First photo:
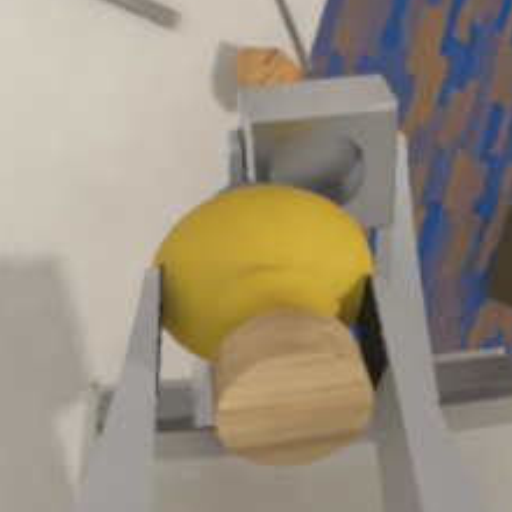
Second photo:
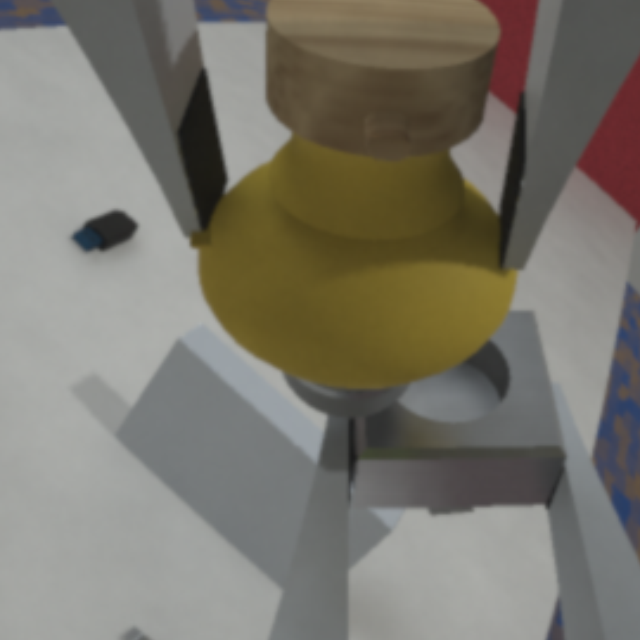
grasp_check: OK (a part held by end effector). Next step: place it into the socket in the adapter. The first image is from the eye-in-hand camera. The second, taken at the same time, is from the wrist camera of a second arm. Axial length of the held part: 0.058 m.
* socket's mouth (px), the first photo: [318, 174]
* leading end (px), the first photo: [246, 218]
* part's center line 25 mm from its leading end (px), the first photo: [264, 288]
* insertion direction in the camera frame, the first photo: [-0.02, -0.55, 0.84]
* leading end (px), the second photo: [346, 370]
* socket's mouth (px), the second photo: [446, 370]
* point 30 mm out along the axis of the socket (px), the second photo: [473, 229]
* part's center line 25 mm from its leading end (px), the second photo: [359, 244]
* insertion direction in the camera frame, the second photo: [-0.02, 0.65, 0.76]
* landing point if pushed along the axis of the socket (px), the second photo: [345, 396]
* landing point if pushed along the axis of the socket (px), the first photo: [243, 203]
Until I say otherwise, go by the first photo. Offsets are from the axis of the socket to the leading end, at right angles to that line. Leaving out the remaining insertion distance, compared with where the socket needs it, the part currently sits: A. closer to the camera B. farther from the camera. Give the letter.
B
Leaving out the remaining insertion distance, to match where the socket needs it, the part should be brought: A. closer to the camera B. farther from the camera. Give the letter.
A
